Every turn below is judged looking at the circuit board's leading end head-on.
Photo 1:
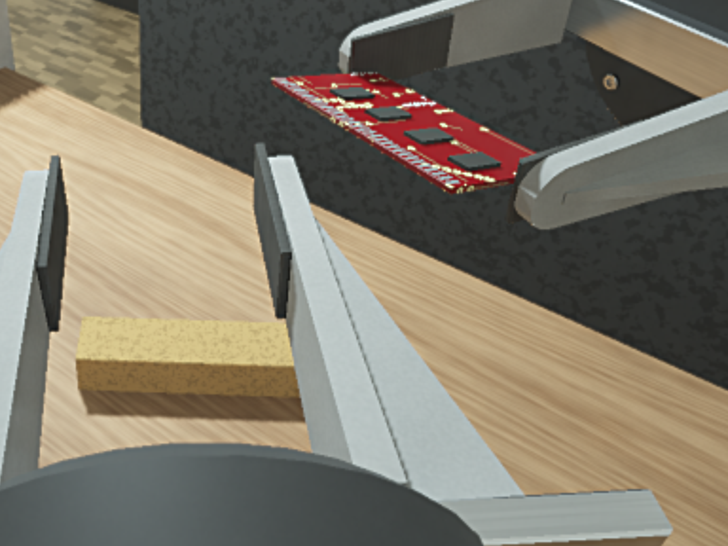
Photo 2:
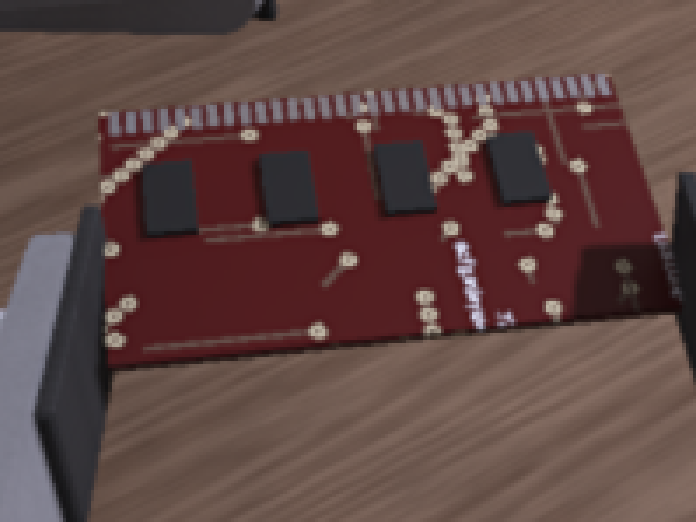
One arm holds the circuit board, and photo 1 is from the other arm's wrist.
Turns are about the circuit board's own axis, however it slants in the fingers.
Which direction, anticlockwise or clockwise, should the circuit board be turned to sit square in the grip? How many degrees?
clockwise, 5°
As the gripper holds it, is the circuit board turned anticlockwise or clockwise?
anticlockwise
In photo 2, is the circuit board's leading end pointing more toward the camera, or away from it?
away
